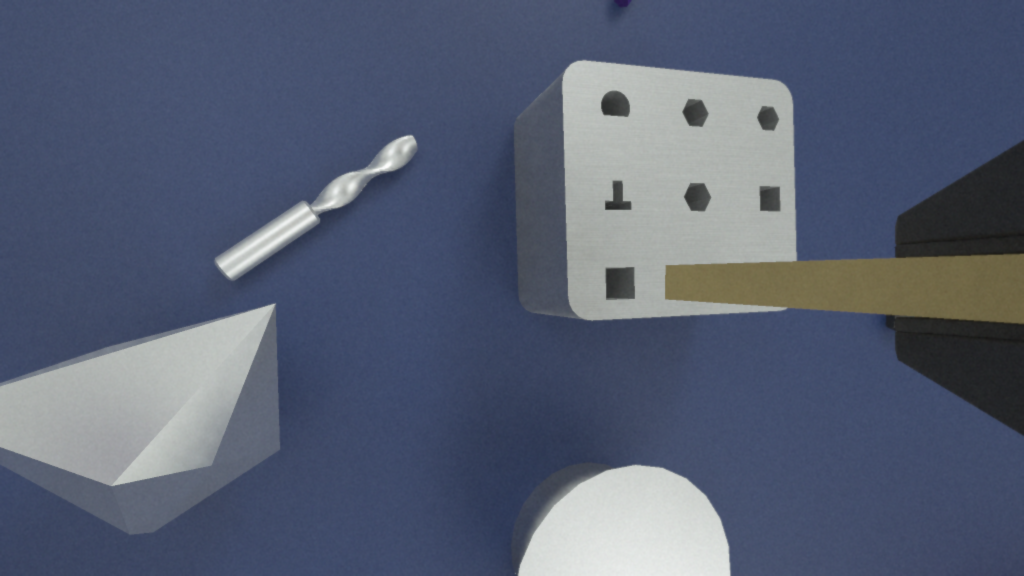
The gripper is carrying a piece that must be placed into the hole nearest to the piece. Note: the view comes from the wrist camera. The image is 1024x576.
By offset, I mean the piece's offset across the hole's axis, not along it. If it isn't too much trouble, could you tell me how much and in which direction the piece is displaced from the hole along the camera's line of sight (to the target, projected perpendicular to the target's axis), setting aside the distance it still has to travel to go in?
0.8 mm away from the camera
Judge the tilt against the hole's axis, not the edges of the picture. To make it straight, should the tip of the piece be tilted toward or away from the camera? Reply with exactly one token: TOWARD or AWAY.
AWAY
